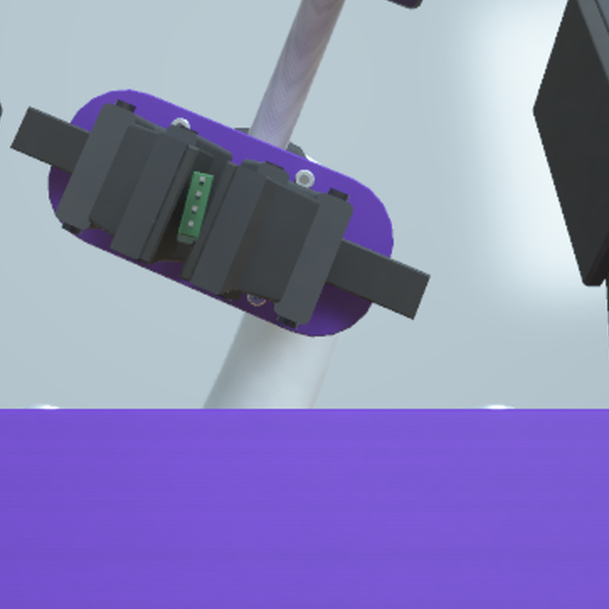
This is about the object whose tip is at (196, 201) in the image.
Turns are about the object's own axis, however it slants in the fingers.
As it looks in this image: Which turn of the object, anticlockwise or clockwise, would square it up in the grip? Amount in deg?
clockwise, 9°
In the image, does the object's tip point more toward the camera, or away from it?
toward
